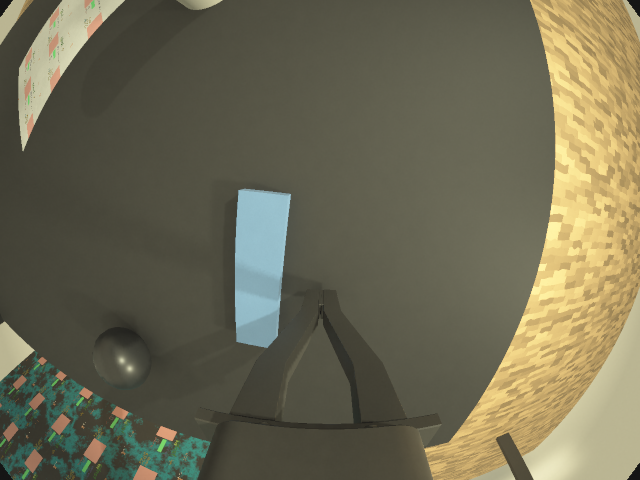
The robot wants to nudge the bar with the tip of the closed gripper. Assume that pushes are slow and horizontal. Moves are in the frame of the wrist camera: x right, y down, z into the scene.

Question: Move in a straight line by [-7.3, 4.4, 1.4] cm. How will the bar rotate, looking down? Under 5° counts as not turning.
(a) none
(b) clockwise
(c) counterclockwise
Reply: b

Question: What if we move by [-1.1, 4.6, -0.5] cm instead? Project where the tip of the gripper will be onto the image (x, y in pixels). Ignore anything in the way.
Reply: [306, 356]

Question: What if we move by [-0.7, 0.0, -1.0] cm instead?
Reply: [311, 299]
